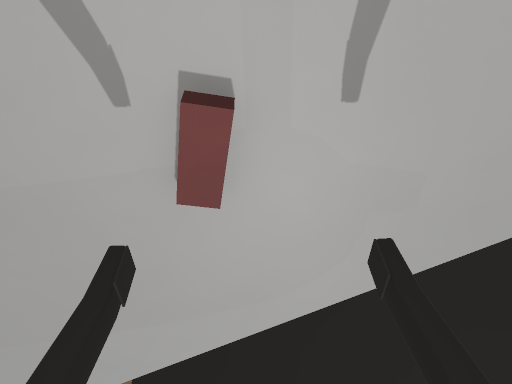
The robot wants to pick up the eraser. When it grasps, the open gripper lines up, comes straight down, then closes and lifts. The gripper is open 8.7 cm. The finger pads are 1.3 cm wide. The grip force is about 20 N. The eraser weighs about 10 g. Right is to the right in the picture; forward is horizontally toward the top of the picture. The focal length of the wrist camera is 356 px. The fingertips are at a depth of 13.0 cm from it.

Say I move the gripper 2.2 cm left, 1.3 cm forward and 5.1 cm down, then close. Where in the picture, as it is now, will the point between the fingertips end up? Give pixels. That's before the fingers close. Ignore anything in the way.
(201, 150)

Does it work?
Yes

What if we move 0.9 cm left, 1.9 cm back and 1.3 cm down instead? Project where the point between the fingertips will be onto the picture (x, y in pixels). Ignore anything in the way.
(231, 262)

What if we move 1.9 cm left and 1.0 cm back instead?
(203, 273)

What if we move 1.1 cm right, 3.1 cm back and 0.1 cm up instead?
(277, 305)

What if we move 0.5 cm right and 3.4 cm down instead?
(262, 194)

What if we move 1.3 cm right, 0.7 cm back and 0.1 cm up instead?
(288, 267)

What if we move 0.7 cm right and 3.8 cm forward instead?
(274, 169)

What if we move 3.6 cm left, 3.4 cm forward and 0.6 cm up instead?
(126, 193)
